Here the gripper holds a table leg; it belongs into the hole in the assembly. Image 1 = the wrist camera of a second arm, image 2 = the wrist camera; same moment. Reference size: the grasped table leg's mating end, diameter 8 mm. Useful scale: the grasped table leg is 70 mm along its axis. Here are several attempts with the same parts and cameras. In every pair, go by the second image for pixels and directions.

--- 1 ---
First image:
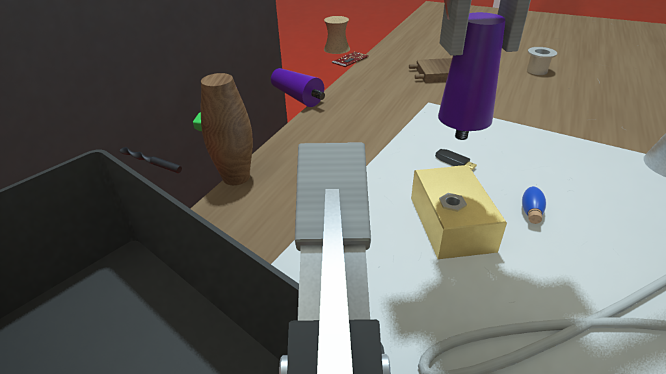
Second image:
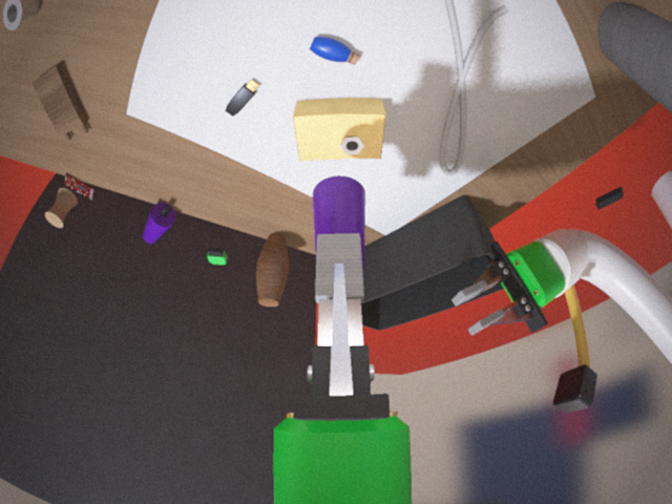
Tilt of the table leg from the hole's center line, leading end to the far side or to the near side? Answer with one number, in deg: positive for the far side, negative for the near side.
0
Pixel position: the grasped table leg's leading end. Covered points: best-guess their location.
[338, 181]
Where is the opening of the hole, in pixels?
[352, 146]
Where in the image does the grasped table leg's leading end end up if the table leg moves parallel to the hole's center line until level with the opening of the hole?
[338, 143]
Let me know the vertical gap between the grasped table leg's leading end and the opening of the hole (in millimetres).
41.7 mm

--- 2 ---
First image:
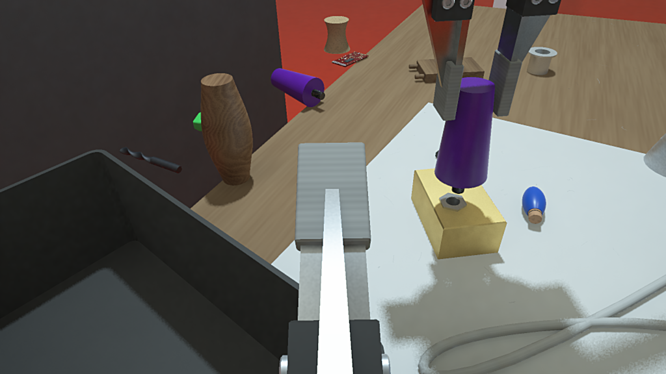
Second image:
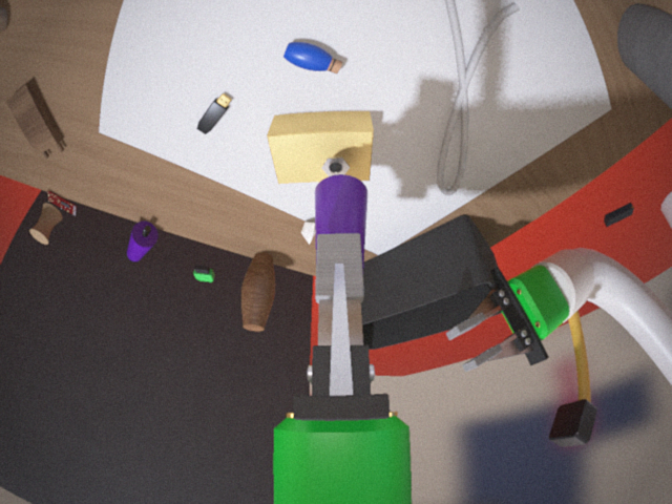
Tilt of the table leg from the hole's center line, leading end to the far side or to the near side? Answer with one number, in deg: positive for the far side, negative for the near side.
-2
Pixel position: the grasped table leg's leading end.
[341, 179]
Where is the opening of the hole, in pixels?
[335, 167]
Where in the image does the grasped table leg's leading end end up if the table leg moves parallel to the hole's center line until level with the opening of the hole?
[341, 167]
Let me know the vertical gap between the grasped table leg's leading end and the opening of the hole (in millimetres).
11.4 mm

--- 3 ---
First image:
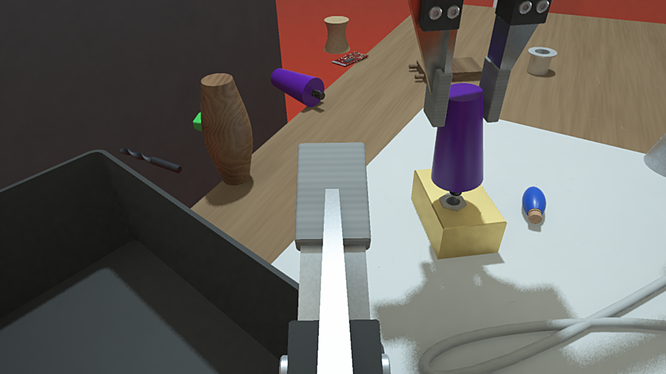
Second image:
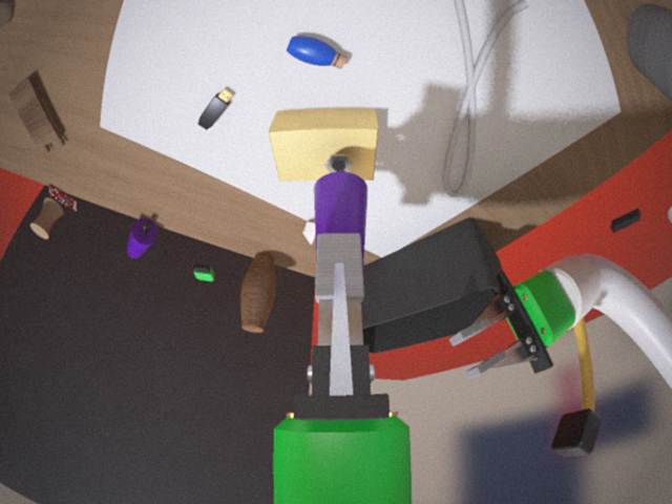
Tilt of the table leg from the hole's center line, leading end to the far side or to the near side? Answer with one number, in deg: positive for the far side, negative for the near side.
-6
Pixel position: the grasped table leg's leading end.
[341, 174]
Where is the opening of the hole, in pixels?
[338, 165]
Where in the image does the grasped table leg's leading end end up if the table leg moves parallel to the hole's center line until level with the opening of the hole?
[341, 165]
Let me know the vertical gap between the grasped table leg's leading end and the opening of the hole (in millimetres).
8.2 mm

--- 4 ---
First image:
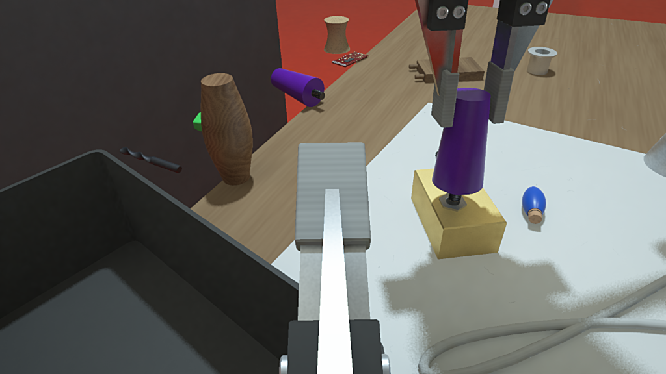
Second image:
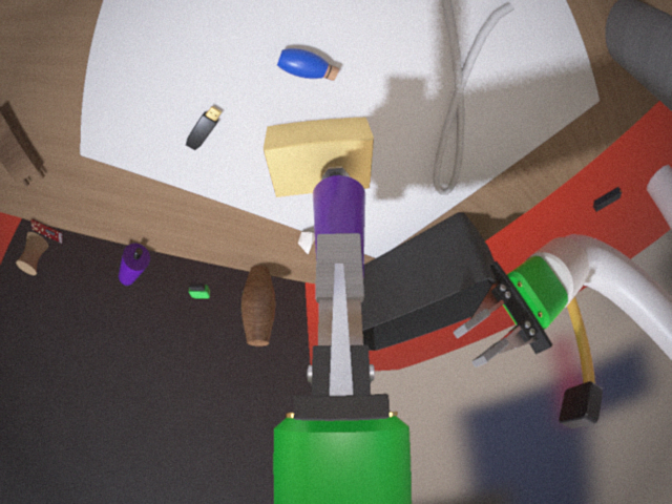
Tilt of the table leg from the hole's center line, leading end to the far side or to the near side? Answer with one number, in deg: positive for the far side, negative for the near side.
1
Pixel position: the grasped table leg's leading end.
[338, 181]
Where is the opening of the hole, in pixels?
[335, 177]
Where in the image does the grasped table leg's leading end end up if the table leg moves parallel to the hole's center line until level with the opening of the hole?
[338, 177]
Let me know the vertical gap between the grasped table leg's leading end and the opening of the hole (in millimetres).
3.2 mm

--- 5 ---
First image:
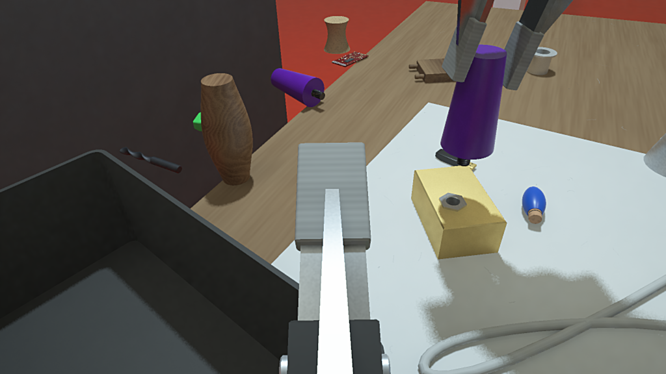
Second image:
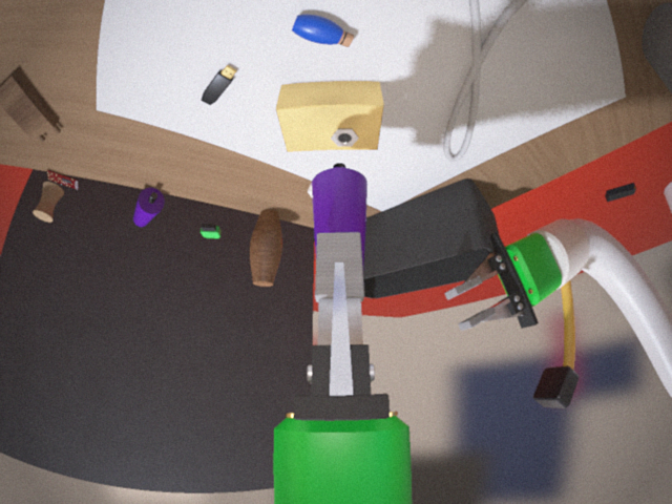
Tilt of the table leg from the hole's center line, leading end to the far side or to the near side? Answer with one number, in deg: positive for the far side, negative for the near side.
0
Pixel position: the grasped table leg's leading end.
[339, 166]
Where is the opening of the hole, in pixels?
[344, 138]
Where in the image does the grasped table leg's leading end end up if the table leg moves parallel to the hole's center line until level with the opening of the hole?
[339, 134]
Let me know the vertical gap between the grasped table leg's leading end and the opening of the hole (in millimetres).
26.8 mm
